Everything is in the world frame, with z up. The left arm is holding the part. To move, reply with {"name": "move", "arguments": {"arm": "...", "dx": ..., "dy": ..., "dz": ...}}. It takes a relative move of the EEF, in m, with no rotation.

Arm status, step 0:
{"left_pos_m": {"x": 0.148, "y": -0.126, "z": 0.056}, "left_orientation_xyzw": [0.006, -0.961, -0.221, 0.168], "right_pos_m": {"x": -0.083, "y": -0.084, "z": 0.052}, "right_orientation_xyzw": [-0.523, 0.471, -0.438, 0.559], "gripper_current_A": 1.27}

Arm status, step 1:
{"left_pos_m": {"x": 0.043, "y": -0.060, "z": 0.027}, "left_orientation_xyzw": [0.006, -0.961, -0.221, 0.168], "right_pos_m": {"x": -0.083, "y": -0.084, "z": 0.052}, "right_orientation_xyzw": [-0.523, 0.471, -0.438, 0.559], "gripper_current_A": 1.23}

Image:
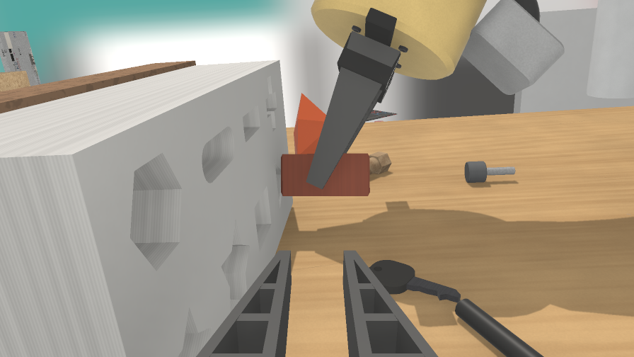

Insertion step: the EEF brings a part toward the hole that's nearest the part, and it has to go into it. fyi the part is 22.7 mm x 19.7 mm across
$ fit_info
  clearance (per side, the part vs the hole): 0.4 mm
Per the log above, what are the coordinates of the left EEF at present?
{"x": 0.043, "y": -0.060, "z": 0.027}
